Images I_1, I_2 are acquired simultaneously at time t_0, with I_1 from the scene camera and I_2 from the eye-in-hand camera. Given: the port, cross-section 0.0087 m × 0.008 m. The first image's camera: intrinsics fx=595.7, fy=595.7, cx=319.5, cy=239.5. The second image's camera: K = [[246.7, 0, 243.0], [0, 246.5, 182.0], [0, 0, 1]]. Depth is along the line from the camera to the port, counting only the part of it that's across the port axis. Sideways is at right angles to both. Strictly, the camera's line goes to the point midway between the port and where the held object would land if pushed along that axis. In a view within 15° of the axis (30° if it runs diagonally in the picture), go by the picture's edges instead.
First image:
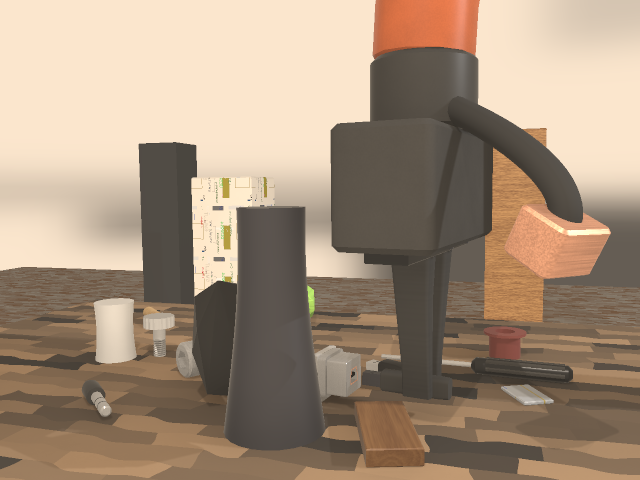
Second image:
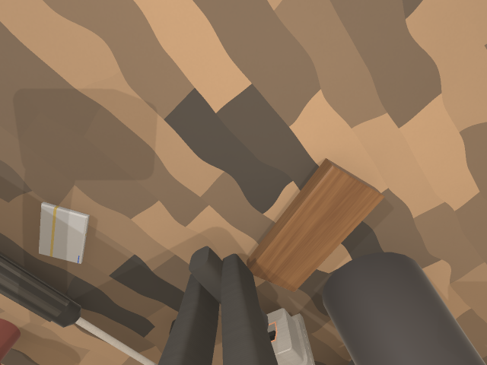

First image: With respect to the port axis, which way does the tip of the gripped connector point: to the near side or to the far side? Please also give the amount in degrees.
0.1 deg to the near side
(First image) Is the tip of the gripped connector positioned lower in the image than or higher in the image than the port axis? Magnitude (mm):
0 mm
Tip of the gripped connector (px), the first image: [364, 376]
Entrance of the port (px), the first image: [353, 375]
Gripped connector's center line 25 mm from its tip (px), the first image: [403, 382]
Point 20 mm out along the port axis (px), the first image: [384, 379]
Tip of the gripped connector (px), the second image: [261, 326]
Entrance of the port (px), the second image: [268, 333]
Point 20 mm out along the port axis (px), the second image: [248, 311]
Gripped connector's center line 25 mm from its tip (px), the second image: [234, 296]
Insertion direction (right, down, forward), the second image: [0.52, 0.76, 0.39]
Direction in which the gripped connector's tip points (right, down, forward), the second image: [0.52, 0.76, 0.39]
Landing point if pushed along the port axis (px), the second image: [268, 333]
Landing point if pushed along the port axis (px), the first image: [353, 375]
